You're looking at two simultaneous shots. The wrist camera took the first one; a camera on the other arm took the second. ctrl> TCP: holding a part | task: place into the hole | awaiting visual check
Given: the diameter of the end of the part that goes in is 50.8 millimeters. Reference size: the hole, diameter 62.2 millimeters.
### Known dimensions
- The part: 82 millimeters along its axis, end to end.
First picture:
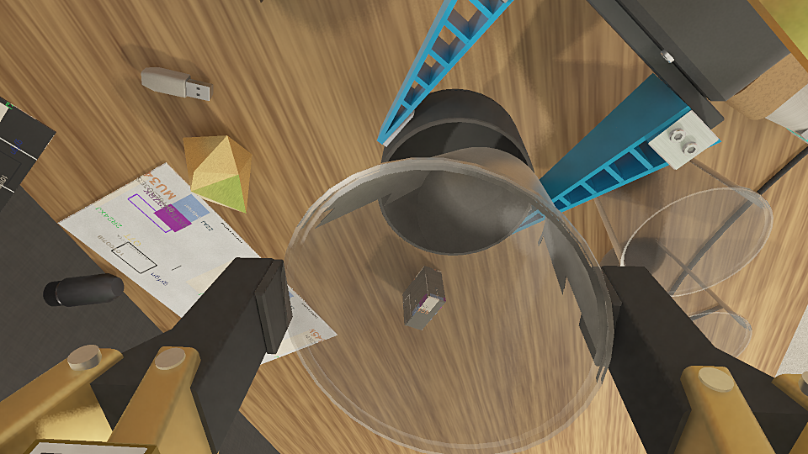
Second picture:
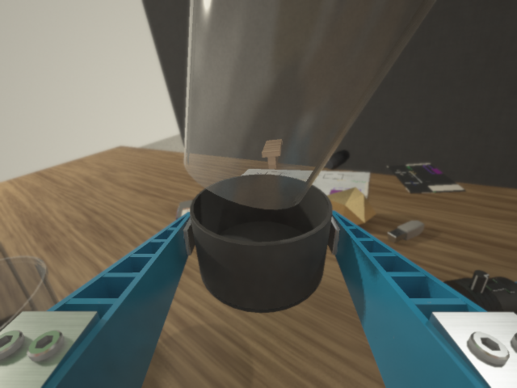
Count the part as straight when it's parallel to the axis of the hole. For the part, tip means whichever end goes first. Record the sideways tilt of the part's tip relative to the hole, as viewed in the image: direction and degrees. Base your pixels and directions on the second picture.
Left, 19°
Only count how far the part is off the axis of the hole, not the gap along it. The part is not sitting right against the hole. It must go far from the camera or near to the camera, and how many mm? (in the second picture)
Far from the camera, by 5.6 mm.
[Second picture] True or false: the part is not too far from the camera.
True
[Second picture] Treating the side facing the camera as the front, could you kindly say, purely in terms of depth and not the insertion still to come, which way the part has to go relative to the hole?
Toward the back
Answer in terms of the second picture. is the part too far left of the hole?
yes
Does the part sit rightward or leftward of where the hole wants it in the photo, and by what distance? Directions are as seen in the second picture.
Leftward, 6.0 mm
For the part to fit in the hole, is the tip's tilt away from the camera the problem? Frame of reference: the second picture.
Yes
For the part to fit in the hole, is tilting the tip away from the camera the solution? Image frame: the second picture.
No
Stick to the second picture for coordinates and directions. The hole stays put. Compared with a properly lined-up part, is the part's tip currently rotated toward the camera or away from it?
The tip is rotated 3° away from the camera.
